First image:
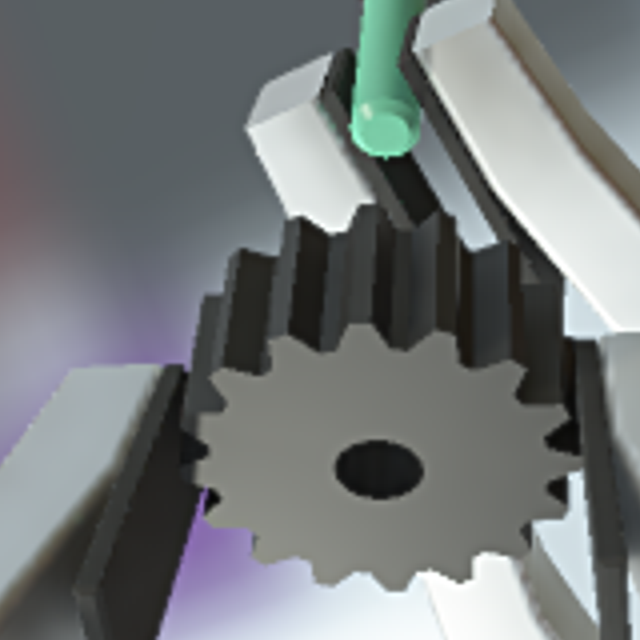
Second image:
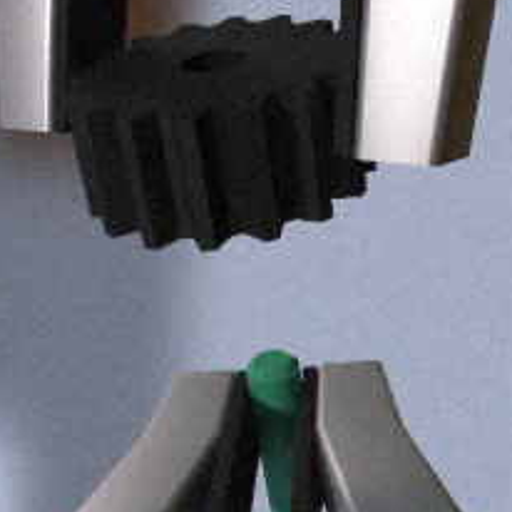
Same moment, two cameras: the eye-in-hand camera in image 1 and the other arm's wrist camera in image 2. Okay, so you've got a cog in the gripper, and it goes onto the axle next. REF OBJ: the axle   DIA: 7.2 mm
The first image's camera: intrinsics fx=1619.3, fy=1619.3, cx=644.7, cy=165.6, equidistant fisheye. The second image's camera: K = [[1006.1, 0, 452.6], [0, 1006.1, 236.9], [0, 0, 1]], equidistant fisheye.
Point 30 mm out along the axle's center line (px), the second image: (243, 148)
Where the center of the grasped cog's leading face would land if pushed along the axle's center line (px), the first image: (394, 168)
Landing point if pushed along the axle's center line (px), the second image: (260, 378)

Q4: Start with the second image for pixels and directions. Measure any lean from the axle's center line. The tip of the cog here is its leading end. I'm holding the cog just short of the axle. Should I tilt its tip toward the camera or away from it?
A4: Toward the camera.
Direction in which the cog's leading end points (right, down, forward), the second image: [0.05, 0.87, 0.49]
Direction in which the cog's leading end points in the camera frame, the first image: [-0.08, -0.61, 0.78]
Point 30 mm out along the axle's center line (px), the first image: (372, 327)

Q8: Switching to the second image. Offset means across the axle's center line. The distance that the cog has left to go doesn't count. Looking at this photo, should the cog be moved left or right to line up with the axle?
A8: It should be moved right.

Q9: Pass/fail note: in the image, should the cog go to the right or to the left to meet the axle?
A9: To the right
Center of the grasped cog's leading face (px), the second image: (231, 178)

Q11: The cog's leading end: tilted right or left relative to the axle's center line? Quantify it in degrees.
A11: 2° right

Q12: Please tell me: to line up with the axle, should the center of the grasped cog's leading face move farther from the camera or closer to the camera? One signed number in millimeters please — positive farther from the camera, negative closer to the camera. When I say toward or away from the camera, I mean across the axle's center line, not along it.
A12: 4.0
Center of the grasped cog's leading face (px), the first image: (384, 349)
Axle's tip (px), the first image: (385, 134)
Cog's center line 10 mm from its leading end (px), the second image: (219, 97)
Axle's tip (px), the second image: (271, 360)
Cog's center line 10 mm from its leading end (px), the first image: (380, 431)

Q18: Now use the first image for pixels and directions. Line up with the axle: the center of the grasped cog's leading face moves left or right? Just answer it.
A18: Left

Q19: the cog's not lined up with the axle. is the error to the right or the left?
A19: to the right
